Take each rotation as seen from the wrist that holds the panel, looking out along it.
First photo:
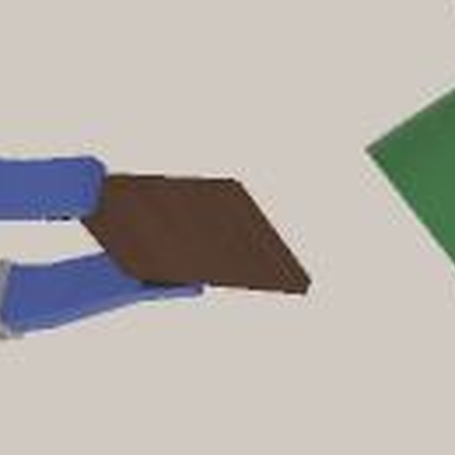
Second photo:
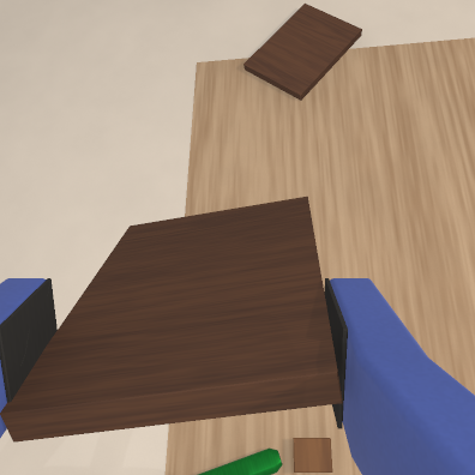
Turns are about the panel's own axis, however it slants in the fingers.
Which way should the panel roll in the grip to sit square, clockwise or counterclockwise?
clockwise
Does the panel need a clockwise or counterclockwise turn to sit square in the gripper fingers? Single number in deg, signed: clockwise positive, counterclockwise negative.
11
